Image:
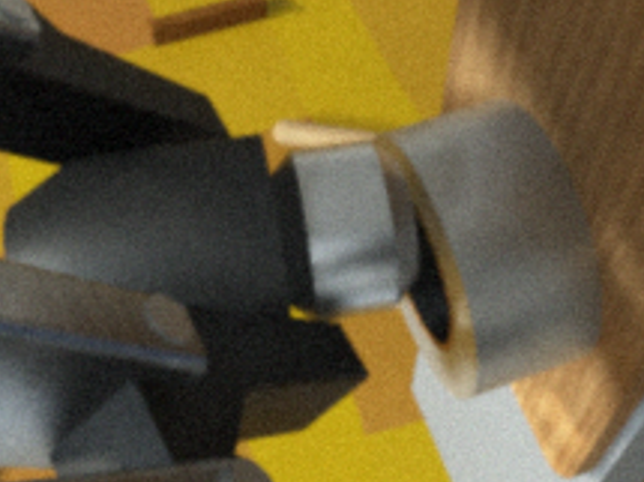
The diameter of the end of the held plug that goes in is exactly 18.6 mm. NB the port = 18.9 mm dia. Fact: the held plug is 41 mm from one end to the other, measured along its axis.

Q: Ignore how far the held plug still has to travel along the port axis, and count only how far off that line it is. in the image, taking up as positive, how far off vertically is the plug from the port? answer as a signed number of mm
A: +5.4 mm
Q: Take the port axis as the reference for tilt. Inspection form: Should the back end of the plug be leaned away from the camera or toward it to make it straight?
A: The back end should be leaned 4° toward the camera.
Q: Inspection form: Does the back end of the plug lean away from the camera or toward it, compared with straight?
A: The back end leans 4° away from the camera.
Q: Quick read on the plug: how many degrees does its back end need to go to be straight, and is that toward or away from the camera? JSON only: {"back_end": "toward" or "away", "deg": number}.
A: {"back_end": "toward", "deg": 4}
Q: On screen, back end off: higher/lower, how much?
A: Higher, 9°
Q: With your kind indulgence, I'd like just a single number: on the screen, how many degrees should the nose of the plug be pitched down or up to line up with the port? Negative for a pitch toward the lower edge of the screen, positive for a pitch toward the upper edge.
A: +9°
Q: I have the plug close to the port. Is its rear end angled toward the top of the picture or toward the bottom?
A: Top
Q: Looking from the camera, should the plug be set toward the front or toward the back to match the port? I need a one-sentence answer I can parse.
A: It should be set toward the back.
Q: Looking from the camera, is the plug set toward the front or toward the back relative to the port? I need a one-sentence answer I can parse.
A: It is set toward the front.
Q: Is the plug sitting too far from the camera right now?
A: No
